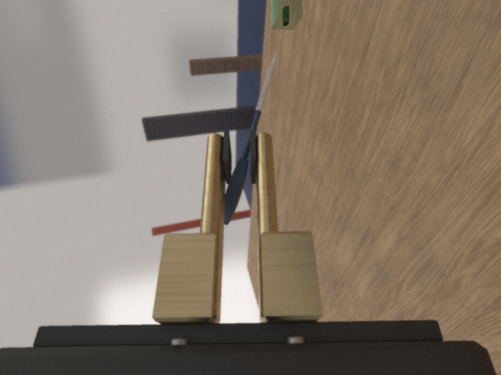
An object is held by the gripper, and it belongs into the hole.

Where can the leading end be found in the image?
(275,55)

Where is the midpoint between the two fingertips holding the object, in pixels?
(240,144)

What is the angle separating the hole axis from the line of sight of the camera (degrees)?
67.3

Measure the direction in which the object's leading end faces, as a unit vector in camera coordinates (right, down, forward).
[0.29, -0.96, -0.01]

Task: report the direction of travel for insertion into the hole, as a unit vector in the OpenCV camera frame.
[-0.01, -1.00, -0.05]

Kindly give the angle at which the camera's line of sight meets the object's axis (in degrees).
69.3

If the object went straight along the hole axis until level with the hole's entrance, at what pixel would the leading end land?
(275,25)

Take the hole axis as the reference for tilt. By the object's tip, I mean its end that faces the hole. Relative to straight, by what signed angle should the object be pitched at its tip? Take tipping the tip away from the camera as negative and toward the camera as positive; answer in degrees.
+4.2°

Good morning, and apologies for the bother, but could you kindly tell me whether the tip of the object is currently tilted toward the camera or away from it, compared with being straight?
Away

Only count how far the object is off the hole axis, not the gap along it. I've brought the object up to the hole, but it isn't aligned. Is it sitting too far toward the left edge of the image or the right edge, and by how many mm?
The left edge, 5 mm

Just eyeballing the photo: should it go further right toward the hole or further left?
It should go further right.

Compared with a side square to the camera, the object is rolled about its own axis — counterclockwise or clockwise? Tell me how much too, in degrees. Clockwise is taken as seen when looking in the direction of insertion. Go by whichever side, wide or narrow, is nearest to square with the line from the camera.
Unclear from this view: probably between 7.0 degrees clockwise and 49.0 degrees counterclockwise. A closer look or another angle would help.

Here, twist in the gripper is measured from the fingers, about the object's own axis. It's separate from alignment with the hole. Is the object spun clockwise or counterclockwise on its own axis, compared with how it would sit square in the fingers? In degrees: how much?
Can't tell exactly from this view: probably between 33.0 degrees clockwise and 23.0 degrees counterclockwise. A closer look or another angle would help.

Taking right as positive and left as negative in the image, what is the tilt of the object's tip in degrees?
17.4°

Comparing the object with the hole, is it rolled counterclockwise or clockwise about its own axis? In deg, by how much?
Can't tell exactly from this view: probably between 14.0 degrees clockwise and 42.0 degrees counterclockwise. A closer look or another angle would help.
